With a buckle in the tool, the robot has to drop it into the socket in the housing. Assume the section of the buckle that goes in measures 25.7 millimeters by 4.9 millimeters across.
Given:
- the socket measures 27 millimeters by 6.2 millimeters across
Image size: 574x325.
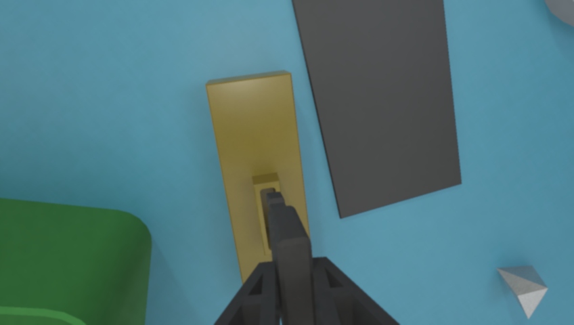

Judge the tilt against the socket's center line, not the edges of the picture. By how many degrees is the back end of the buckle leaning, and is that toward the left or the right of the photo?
2°, toward the right.

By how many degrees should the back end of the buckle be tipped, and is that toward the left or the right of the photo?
2°, toward the left.

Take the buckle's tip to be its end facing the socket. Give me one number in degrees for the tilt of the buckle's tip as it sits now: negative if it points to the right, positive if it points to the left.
+2°

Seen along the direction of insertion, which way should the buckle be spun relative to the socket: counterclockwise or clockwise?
It should be spun counterclockwise.

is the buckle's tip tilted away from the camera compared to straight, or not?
yes

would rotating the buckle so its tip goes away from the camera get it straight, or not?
no

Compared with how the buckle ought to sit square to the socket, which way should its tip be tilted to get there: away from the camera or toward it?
Toward it

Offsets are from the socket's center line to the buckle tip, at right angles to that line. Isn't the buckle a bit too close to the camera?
Yes

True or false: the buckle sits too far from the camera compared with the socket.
False

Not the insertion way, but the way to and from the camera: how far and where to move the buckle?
7.6 mm farther from the camera
